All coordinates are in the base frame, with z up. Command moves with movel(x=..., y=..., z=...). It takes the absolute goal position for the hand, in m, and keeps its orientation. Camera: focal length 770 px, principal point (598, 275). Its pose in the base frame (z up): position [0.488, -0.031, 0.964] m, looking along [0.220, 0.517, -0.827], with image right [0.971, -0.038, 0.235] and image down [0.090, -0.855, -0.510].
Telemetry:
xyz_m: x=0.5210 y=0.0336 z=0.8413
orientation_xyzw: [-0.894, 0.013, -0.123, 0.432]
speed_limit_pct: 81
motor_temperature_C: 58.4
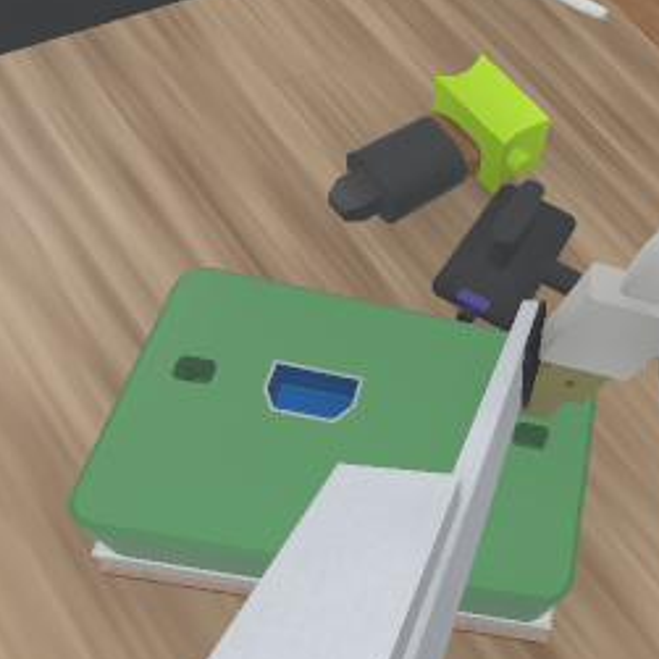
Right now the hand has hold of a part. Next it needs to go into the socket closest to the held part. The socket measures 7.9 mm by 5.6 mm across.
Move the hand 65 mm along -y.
movel(x=0.5210, y=-0.0314, z=0.8413)

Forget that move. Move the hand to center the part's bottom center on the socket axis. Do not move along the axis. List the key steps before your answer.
Now at x=0.5210 y=0.0336 z=0.8413
Move by x=0.0011 y=-0.0022 z=0.0000
x: 0.5210 + 0.0011 = 0.5221
y: 0.0336 - 0.0022 = 0.0314
z: 0.8413 + 0.0000 = 0.8413
Answer: movel(x=0.5221, y=0.0314, z=0.8413)
